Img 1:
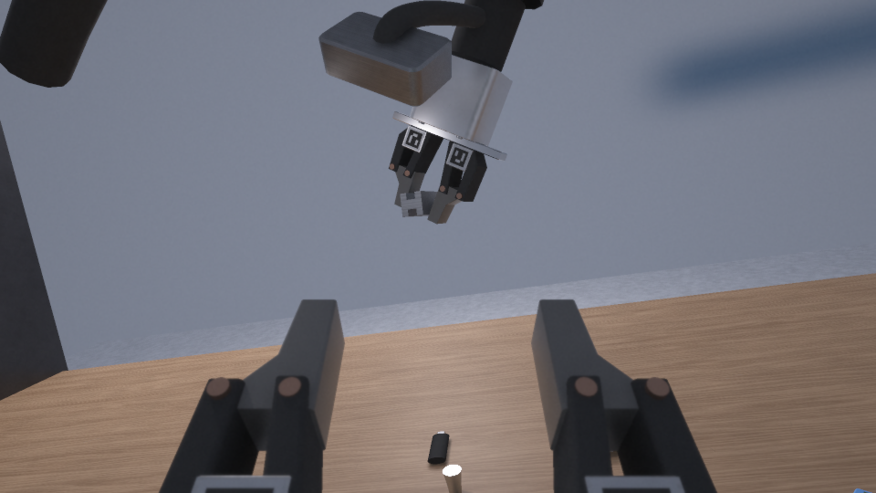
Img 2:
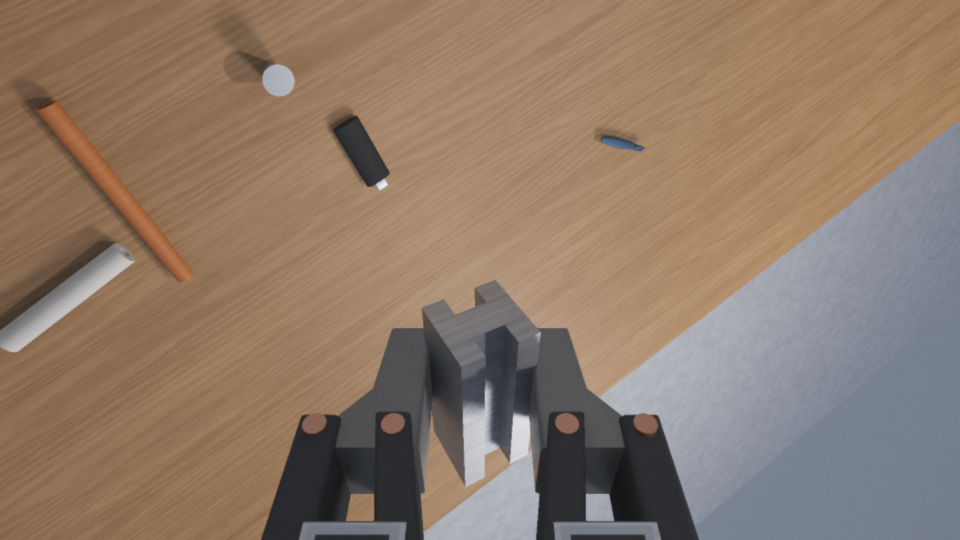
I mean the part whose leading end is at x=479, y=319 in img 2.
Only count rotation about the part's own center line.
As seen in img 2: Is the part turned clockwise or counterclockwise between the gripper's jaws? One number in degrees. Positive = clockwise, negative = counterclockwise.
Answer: -29
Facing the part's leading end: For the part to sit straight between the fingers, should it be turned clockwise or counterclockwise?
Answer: clockwise
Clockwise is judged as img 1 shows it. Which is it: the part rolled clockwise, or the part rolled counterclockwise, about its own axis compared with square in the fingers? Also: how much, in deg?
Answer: 29 deg counterclockwise
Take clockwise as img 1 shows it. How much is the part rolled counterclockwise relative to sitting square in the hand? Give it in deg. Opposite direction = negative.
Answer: 29
